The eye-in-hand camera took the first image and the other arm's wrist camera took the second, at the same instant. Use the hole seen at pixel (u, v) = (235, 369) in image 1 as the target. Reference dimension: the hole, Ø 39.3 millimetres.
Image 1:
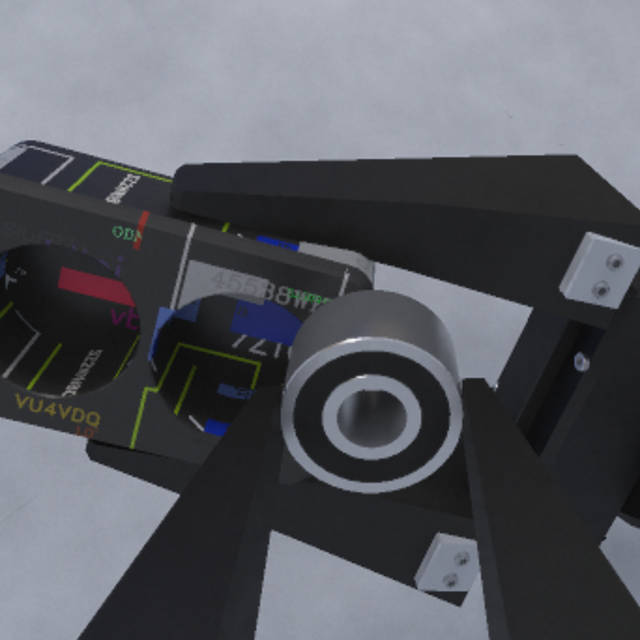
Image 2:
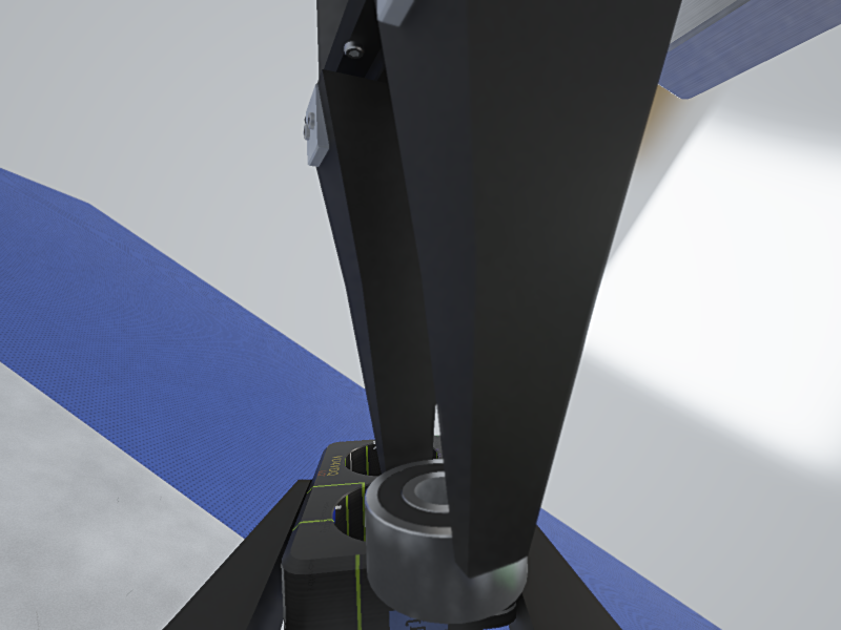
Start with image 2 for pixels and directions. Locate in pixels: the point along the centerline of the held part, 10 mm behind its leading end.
(445,520)
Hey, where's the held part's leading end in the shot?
(446,560)
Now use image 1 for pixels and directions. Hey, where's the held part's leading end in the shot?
(373,363)
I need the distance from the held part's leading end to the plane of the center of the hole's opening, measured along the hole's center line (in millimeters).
0.4
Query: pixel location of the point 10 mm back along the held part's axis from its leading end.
(372,393)
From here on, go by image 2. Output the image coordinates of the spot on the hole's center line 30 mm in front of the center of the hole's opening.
(393,411)
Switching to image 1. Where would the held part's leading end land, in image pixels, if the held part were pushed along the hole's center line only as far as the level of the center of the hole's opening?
(373,362)
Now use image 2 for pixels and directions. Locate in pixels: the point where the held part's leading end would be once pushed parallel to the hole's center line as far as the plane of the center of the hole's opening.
(446,562)
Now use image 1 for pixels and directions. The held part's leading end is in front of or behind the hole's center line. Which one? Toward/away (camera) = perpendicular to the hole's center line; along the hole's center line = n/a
In front
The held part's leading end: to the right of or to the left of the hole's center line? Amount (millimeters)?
30.9 mm right
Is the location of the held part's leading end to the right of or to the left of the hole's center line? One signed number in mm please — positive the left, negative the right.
-30.9
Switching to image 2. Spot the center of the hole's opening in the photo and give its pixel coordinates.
(396,506)
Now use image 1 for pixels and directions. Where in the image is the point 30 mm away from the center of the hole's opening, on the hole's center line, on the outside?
(202,472)
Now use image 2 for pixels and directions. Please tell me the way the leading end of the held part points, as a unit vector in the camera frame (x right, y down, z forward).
[0.02, 1.00, 0.03]
